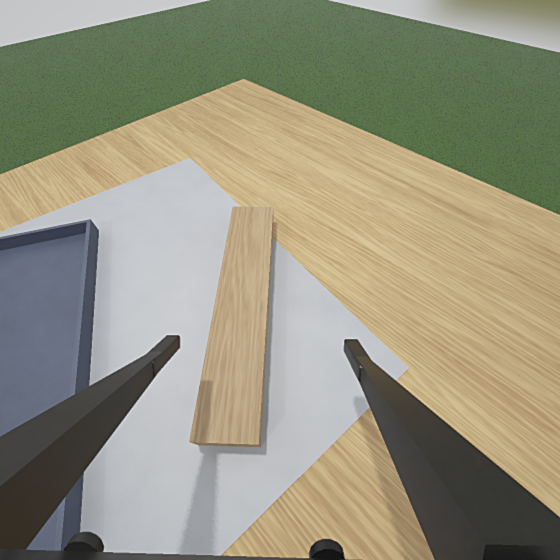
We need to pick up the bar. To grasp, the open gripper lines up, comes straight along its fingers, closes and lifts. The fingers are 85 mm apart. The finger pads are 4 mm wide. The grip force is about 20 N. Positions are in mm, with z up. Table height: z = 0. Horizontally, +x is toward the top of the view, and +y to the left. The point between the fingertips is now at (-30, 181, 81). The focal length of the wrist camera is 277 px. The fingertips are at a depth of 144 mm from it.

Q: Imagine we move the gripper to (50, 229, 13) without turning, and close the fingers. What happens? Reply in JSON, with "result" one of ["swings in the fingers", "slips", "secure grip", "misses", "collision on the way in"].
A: {"result": "collision on the way in"}
